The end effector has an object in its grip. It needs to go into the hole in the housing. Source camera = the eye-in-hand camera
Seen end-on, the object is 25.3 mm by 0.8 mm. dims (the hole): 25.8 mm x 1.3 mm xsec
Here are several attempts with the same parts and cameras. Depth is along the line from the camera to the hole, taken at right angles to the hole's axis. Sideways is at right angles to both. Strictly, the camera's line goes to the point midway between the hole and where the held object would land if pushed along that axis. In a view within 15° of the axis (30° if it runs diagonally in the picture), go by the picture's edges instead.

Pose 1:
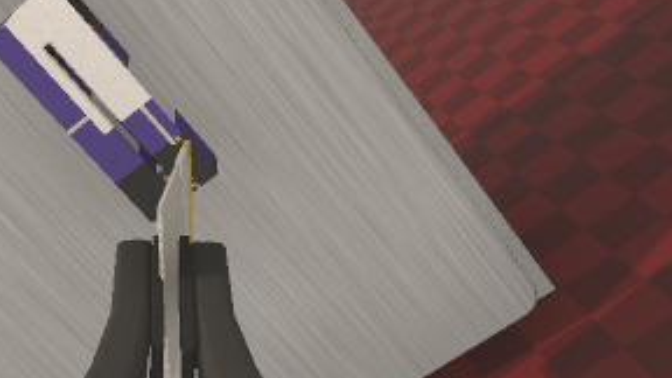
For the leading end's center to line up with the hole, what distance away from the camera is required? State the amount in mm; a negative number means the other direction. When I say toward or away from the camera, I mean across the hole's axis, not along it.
-13.1
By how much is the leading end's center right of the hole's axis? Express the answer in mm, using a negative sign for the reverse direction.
+14.0
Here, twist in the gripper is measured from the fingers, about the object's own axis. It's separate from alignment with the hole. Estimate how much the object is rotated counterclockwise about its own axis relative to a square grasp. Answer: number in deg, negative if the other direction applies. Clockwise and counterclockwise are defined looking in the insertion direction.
+4
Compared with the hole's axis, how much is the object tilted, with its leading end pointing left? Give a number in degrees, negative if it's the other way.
-8
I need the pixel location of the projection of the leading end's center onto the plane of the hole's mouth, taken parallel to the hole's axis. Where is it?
[189, 196]

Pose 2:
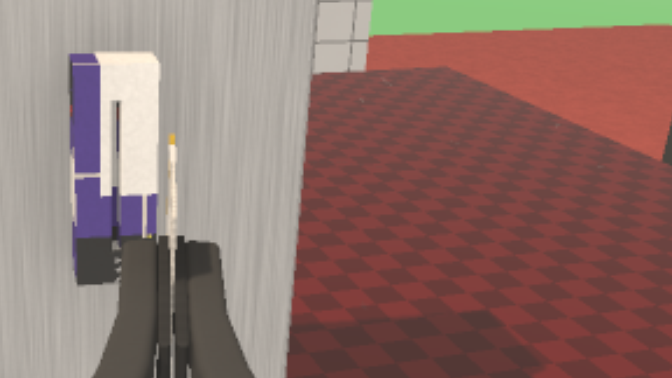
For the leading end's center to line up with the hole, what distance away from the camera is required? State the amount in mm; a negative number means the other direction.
-2.3
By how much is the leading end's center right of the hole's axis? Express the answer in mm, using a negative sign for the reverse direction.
+5.5
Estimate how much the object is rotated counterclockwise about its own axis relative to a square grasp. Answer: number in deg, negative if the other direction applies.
0
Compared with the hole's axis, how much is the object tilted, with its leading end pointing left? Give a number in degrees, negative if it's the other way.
-11
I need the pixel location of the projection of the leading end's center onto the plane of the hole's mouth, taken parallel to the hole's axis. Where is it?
[152, 177]

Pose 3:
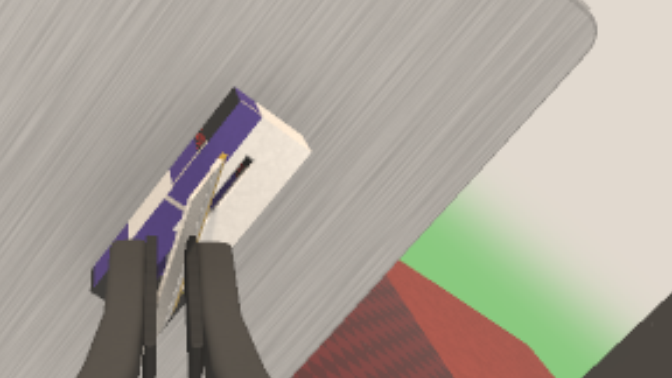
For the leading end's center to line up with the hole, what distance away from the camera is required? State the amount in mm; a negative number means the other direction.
-0.1
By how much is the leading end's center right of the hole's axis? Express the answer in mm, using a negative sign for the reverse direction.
-0.1
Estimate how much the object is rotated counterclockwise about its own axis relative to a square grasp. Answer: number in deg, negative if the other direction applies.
-16
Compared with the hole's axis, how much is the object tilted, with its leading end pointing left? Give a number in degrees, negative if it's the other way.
-14
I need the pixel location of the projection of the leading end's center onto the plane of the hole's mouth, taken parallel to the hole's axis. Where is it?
[197, 224]

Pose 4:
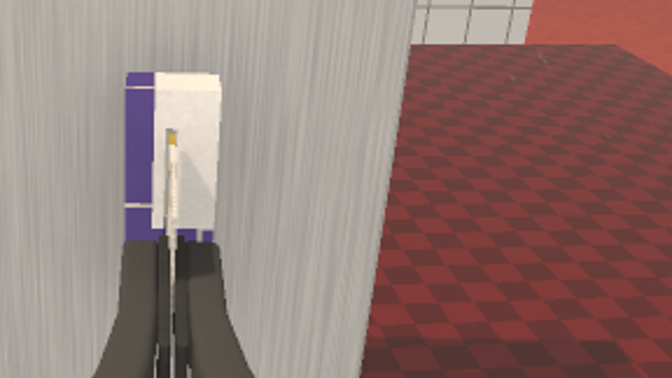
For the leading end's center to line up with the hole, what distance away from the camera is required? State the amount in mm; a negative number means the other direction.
0.0
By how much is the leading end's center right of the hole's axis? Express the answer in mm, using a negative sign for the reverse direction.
0.0
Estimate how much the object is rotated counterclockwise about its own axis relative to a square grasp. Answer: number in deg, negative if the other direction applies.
0
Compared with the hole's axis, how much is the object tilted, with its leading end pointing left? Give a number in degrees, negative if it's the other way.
0
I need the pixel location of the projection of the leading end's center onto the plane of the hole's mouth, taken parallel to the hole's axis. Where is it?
[169, 211]

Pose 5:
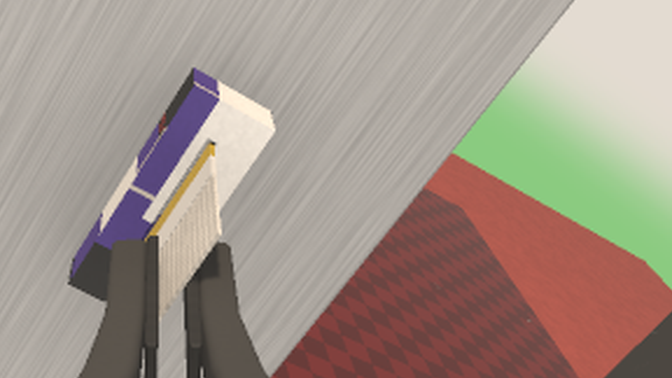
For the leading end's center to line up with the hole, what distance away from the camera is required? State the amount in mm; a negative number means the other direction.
0.0
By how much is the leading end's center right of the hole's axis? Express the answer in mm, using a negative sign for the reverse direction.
0.0
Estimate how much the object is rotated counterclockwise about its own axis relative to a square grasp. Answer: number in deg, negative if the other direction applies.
-29
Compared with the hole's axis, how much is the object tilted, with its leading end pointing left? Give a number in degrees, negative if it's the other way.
0
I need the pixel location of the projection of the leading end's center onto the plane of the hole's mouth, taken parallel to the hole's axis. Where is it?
[166, 211]

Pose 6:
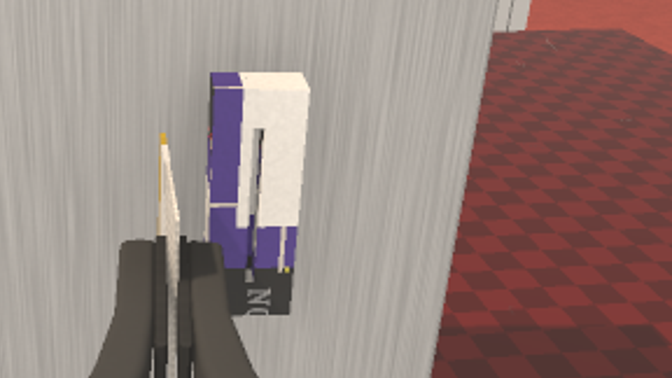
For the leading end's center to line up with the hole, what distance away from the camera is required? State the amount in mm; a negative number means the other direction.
+2.5
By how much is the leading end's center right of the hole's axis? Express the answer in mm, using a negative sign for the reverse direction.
-13.9
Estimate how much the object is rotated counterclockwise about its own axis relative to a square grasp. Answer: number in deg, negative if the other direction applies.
0
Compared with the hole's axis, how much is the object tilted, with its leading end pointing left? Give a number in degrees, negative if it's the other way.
+2
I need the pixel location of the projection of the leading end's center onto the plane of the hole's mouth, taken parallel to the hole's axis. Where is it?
[160, 209]

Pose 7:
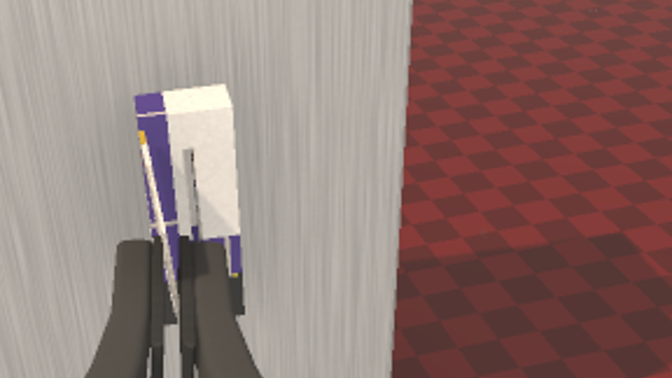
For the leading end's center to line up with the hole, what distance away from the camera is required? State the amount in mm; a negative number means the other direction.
+5.2
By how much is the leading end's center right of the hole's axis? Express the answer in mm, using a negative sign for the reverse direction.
-5.4
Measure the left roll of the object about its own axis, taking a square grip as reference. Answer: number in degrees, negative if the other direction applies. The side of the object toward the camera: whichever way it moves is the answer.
+11
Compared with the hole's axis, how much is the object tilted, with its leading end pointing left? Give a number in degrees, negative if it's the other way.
+2
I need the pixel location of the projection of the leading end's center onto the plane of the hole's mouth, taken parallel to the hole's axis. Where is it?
[155, 202]

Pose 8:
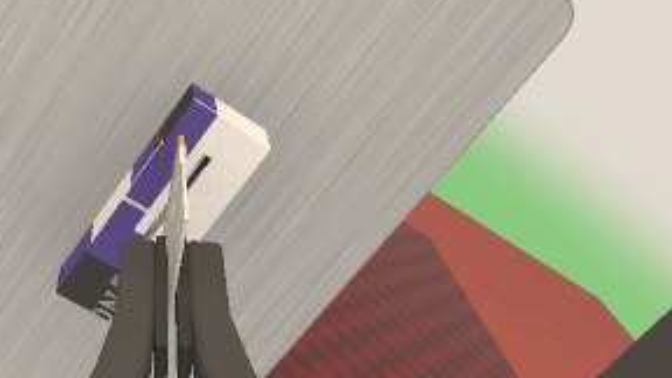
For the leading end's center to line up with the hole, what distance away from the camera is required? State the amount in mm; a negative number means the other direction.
+1.8
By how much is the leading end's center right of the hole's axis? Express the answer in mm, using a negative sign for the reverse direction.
+1.4
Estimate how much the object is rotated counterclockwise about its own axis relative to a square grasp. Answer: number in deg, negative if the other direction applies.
-7
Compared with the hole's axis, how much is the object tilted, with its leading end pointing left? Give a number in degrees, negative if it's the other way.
0
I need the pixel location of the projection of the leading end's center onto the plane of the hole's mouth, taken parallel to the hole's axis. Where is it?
[168, 212]
